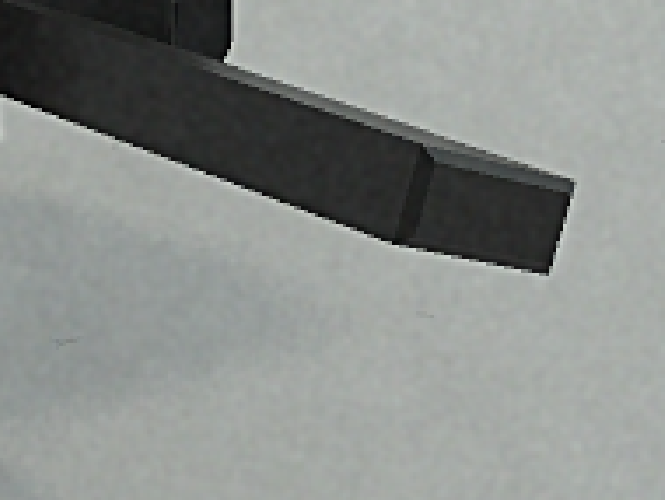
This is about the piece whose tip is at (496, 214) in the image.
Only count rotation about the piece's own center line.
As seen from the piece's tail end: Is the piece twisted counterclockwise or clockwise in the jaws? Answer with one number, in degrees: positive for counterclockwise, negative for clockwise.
22
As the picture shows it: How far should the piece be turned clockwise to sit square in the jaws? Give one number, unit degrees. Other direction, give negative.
-22
